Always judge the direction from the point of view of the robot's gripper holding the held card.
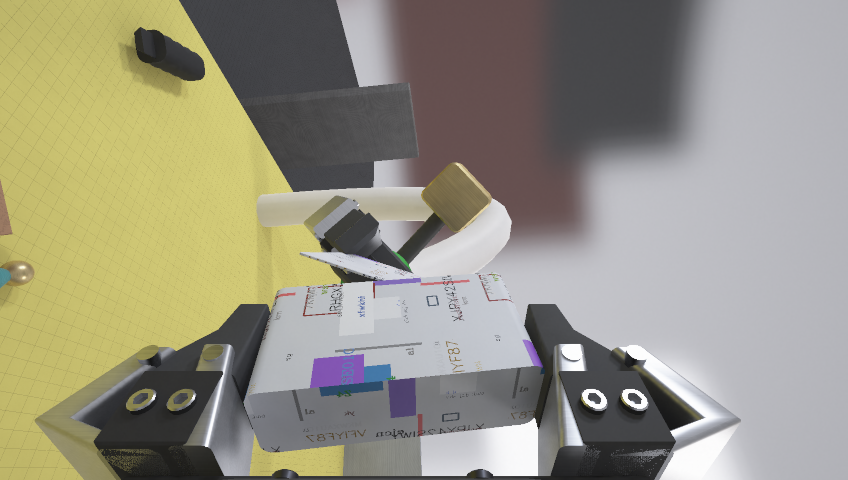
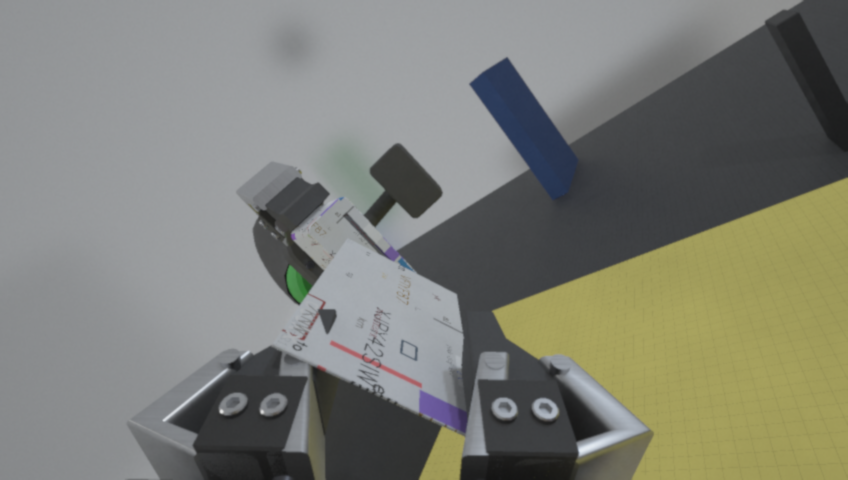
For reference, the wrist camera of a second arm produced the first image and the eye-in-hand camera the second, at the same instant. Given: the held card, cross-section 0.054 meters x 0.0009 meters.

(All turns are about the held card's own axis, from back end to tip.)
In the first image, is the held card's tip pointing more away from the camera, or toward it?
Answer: Toward
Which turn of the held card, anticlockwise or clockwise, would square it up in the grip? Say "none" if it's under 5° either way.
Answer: Anticlockwise
